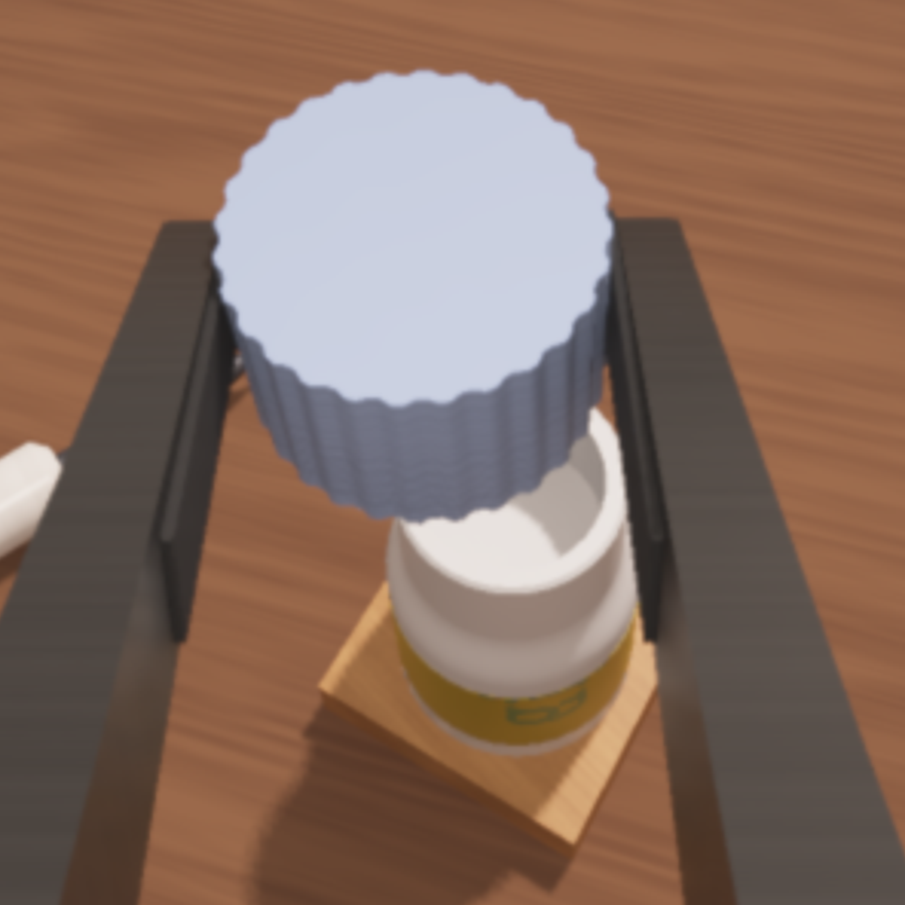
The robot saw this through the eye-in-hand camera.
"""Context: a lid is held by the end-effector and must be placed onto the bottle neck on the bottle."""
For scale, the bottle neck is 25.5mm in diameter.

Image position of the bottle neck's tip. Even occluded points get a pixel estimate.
(510, 477)
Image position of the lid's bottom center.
(427, 356)
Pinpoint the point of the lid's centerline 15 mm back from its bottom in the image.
(416, 262)
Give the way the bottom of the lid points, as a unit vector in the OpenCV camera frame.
[0.07, 0.64, 0.76]
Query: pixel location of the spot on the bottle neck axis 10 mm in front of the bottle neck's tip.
(508, 433)
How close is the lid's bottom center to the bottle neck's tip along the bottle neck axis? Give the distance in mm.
40.2 mm
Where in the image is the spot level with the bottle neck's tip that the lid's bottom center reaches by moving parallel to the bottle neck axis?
(447, 553)
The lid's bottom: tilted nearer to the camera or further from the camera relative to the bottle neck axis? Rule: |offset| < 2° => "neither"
neither
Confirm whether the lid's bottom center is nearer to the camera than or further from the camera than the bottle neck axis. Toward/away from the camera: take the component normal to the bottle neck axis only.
Nearer
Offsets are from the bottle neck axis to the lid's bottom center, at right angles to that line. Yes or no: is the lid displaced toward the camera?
Yes
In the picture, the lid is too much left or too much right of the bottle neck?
Too much left
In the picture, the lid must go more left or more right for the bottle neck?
More right
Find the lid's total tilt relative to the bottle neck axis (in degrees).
1
